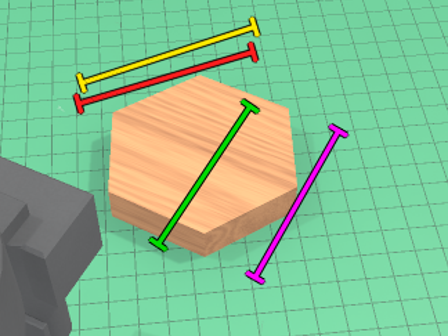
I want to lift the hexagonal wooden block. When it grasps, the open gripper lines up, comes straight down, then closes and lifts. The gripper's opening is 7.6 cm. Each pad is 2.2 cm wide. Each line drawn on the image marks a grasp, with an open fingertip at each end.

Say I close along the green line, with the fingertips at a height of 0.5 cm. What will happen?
It's held firmly, and lifts cleanly.
